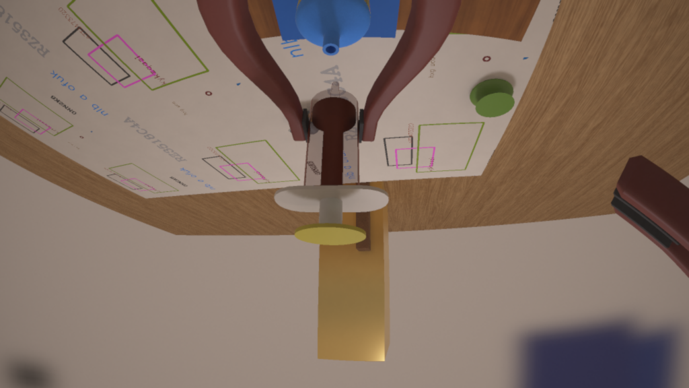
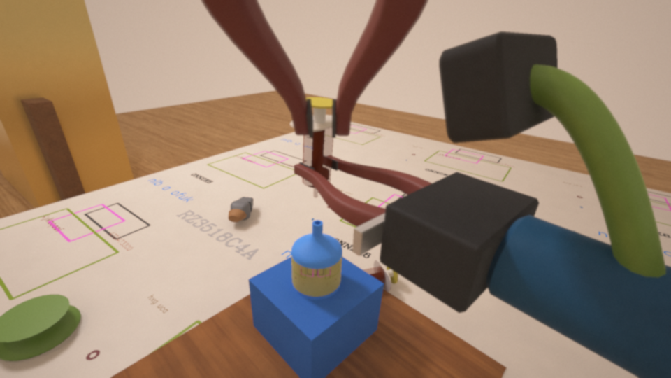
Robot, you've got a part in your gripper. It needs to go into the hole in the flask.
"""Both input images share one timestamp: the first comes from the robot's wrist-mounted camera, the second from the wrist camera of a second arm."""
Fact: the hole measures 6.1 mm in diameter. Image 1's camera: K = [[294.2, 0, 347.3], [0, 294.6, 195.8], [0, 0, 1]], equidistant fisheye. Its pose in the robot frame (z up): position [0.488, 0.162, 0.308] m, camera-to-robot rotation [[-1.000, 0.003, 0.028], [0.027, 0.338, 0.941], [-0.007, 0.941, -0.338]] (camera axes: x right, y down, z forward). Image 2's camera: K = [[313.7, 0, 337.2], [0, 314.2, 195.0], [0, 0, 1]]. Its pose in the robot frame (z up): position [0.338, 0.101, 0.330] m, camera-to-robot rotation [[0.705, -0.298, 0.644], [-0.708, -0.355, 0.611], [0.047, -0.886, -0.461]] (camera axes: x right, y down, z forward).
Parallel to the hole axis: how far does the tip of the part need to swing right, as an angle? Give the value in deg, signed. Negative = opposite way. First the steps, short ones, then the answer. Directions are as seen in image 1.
Tip at (335,83)
50 mm back along its center line: (332,167)
If it were straight, that would be at (332,170)
The difference has a component of 0.3 px left
At about 2.29 px/mm, that's 0.3 / 2.29 = 0.1 mm
Its back end leans asin(0.1 / 50) = 0° that way
=> 0

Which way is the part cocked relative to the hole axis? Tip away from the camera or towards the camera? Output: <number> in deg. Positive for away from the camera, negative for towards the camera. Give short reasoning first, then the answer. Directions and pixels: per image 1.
If it were straight, the part would be seen about 48° from end-on
It's seen about 46° from end-on
Its back end leans 48 - 46 = 2° towards the camera, so its tip points away from the camera
=> +2

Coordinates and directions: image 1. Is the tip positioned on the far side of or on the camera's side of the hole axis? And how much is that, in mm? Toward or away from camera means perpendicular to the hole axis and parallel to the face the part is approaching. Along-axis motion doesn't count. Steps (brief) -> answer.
Image 1: tip at (335,83), hole at (330,49)
Image 2: tip at (315,196), hole at (317,222)
Let g be the gap along the axis, d the offset away from image 1's camera, and s the offset to the right in image 1
s ≈ 3.5 mm
In image 1 it looks 18.1 mm out along the axis: 0.67 g + 0.74 d - 0.01 s = 18.1
In image 2 it looks -2.2 mm across the axis (right is positive): -0.6 d - 0.8 s = -2.2
Solving: g = 28.2 mm, d = -1.0 mm
=> 1.0 mm to the camera's side

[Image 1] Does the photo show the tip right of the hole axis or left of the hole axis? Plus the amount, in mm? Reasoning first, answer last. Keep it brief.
Tip at (335,83), hole at (330,49)
Gap along the axis ≈ 28.4 mm
Pushed straight in, it lands at (336,48)
Its miss has a component of 6.1 px right
Scale that way ≈ 1.72 px/mm
Offset = 6.1 / 1.72 = 3.5 mm
=> 3.5 mm right
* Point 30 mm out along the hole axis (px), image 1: (328,87)
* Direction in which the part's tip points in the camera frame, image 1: [0.01, -0.93, 0.38]
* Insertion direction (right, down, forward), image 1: [0.01, -0.94, 0.34]
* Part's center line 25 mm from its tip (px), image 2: (316,170)
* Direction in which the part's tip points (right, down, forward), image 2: [-0.08, 0.87, 0.49]
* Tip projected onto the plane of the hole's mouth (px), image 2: (315,224)

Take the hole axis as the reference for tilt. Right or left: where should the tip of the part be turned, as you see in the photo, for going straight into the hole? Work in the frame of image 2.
right

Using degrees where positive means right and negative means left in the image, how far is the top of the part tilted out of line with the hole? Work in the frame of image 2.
2°
